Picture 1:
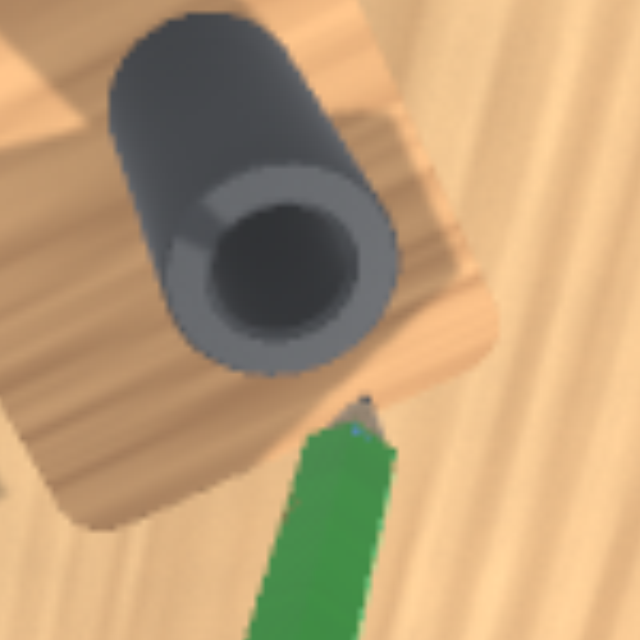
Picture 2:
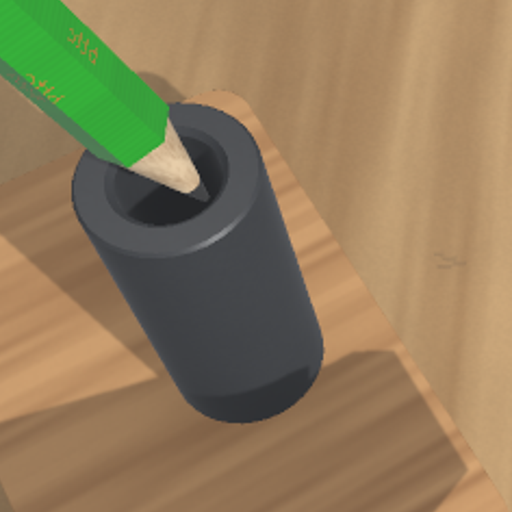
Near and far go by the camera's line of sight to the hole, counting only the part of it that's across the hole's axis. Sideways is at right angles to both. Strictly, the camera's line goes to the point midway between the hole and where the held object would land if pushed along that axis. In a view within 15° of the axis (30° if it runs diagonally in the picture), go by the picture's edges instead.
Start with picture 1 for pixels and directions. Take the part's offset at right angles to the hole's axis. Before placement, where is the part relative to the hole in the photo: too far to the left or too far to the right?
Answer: It's too far to the right.
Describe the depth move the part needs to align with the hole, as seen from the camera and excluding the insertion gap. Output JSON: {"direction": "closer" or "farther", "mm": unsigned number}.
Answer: {"direction": "closer", "mm": 10}
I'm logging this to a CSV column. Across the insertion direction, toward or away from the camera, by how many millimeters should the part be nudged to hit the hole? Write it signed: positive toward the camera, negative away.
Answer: 10
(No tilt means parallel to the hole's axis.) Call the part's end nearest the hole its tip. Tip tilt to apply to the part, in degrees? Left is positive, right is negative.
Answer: +16°
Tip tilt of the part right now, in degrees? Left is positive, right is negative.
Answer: -16°
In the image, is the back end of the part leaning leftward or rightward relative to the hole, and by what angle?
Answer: Leftward, 16°
